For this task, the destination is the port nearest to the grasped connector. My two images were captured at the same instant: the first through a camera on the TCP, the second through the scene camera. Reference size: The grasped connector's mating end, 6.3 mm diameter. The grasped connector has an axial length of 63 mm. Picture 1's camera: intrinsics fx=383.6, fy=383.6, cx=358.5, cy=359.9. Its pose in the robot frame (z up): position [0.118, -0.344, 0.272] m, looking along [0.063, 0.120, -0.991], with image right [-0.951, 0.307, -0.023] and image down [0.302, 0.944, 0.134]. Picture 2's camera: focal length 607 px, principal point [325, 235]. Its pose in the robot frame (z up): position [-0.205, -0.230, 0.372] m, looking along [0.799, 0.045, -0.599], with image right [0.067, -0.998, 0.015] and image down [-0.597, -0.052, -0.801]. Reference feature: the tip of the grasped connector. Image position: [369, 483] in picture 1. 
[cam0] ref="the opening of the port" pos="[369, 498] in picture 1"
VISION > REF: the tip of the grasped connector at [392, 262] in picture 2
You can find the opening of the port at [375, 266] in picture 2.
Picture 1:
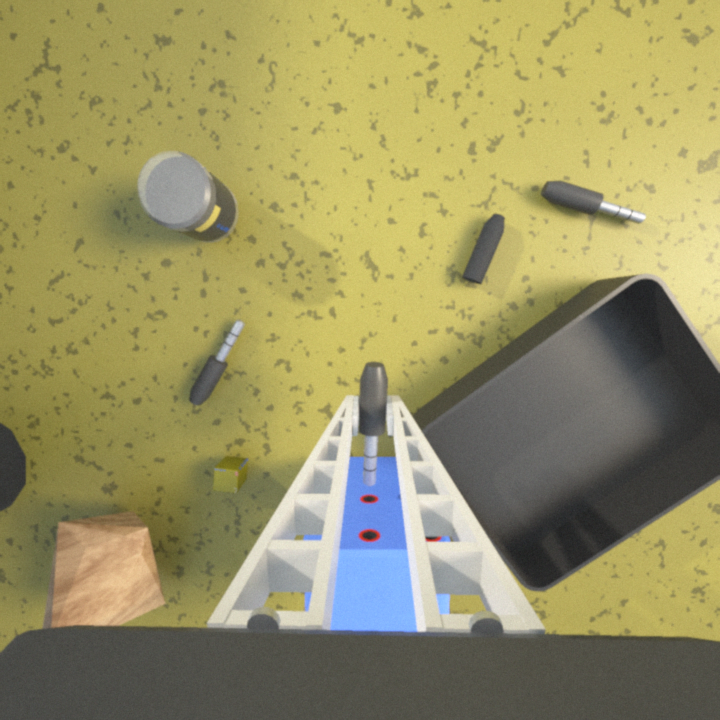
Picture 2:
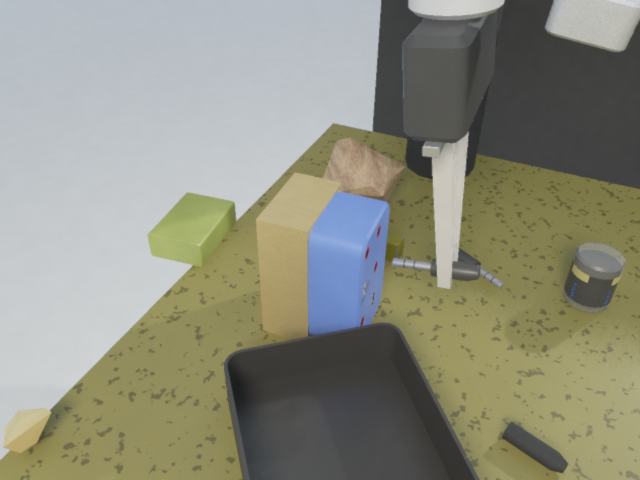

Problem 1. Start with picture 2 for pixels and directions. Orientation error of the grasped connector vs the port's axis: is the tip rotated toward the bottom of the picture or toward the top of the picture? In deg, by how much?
6 deg down
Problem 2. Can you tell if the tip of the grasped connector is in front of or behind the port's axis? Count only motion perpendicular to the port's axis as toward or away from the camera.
In front
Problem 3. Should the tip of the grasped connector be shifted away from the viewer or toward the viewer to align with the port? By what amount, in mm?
5.5 mm away
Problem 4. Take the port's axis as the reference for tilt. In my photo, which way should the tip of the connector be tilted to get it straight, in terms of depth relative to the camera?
Toward the camera
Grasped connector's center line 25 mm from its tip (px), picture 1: [371, 439]
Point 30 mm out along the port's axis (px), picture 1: [368, 444]
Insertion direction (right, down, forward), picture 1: [0.01, 0.99, 0.13]
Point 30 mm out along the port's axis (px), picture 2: [414, 276]
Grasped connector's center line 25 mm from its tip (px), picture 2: [425, 266]
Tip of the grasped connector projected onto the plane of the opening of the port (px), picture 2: [376, 257]
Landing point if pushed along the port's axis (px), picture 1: [369, 507]
